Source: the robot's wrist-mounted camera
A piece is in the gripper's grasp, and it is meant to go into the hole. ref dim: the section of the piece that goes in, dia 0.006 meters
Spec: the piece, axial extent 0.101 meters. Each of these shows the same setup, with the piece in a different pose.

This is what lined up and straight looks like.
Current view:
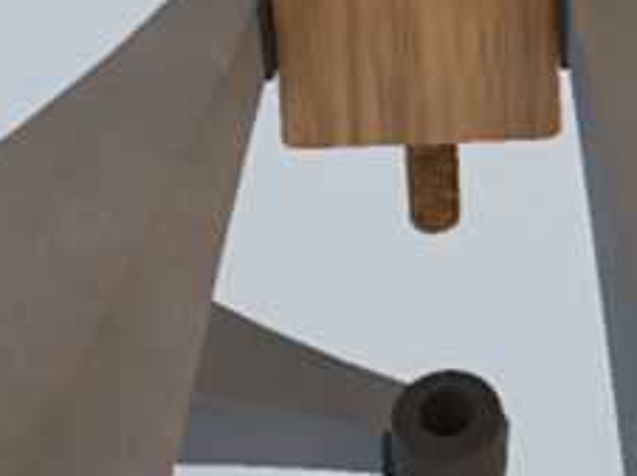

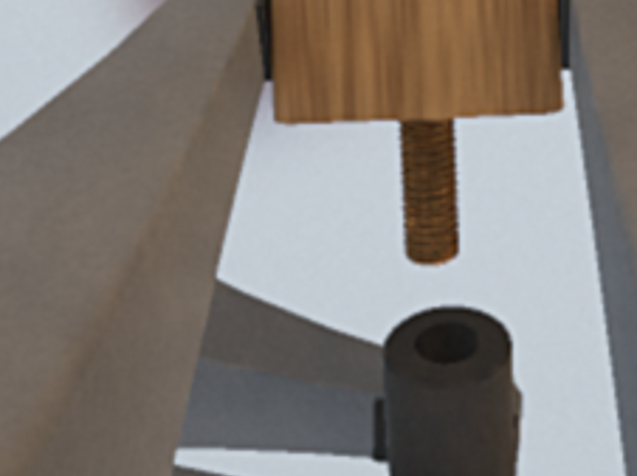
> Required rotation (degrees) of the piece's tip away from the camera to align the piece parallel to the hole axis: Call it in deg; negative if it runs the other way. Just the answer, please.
3
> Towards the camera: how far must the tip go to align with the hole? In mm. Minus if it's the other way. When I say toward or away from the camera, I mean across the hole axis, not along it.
2.1
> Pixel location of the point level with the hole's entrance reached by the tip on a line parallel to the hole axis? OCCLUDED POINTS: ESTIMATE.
(435, 331)

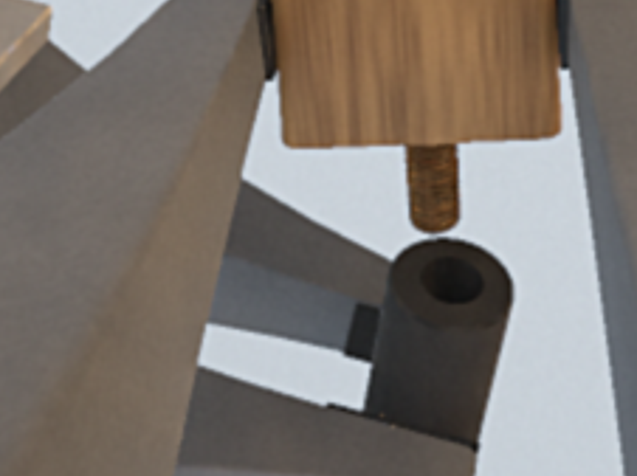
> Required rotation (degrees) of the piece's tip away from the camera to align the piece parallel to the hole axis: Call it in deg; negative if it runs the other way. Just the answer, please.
-2
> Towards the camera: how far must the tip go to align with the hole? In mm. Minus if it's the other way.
7.0
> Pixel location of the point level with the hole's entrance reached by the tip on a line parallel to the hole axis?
(433, 229)

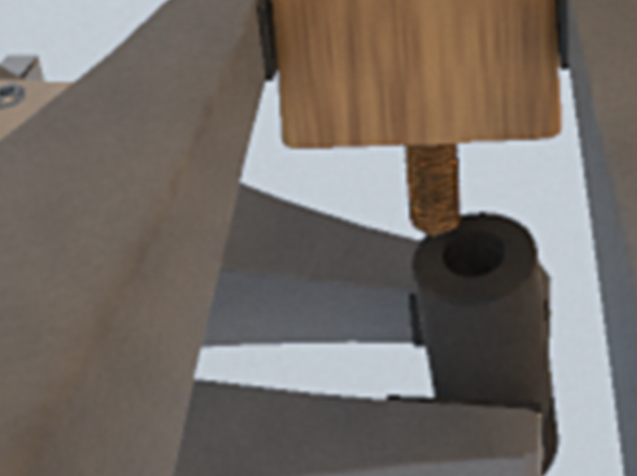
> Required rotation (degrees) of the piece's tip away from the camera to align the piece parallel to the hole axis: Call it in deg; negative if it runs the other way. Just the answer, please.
0
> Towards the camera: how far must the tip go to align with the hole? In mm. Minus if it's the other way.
5.8
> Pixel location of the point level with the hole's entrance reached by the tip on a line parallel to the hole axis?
(436, 223)
